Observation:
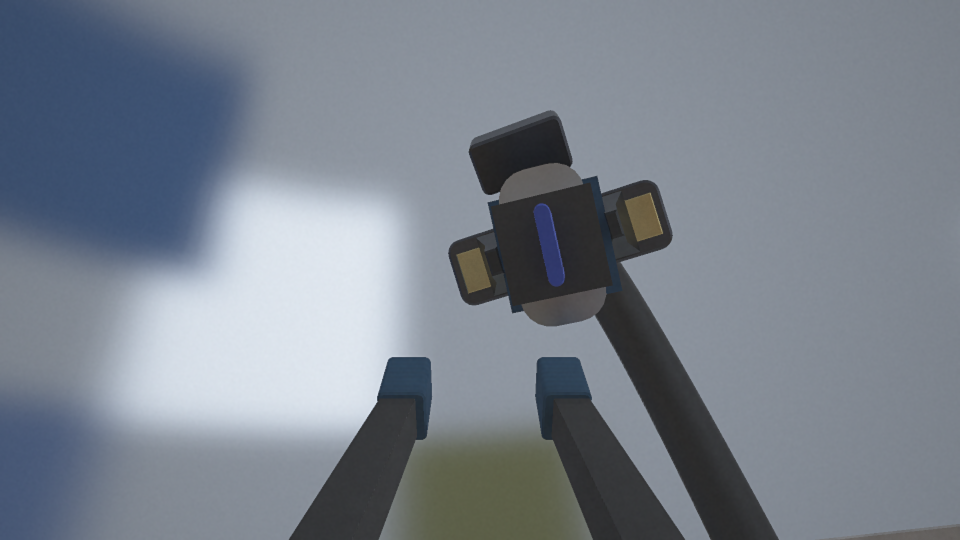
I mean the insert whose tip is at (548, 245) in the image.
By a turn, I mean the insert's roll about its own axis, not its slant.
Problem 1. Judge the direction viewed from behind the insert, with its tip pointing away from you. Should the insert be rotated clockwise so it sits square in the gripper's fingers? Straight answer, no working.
yes

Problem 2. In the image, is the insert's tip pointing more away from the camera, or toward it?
toward

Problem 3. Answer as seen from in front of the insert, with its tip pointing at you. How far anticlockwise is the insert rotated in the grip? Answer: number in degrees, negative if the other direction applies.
-5
